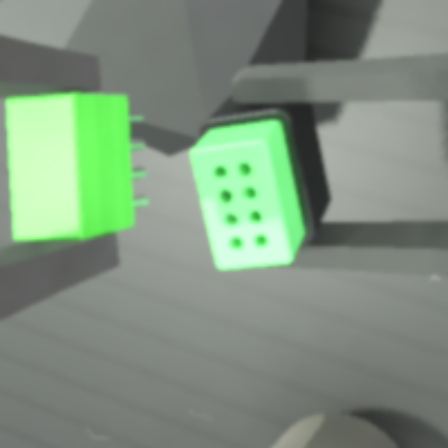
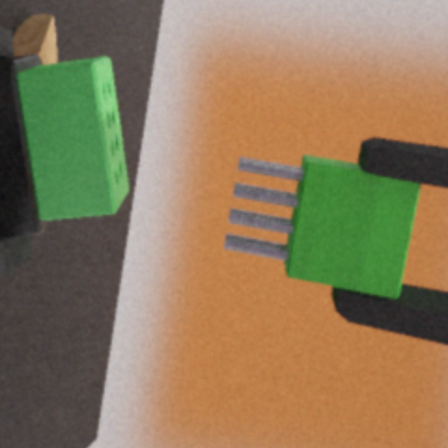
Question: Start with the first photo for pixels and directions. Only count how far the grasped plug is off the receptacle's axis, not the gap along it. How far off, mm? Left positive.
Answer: 11.5 mm
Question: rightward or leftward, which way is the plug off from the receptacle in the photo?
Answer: leftward
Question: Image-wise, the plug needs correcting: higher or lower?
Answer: Lower
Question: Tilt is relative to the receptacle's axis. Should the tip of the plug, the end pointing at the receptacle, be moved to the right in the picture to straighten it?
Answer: No
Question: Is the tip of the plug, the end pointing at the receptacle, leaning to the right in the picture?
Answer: Yes
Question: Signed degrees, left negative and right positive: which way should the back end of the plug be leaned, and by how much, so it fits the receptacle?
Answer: +3°
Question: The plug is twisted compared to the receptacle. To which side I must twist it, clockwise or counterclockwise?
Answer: Counterclockwise
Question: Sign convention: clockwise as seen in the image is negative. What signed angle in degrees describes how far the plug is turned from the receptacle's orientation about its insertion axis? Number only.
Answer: -5
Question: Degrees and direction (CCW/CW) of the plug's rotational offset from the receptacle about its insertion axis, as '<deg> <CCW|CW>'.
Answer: 5 CW
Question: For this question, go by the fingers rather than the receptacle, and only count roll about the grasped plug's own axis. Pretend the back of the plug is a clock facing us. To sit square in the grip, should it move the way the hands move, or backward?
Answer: It should move backward, 3°.
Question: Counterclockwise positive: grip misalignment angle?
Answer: -3°
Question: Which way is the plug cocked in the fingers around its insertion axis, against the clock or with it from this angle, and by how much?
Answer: With the clock, 3°
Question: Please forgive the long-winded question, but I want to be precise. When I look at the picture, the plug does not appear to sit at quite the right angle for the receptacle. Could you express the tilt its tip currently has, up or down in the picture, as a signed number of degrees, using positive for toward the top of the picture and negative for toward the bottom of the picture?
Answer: -16°
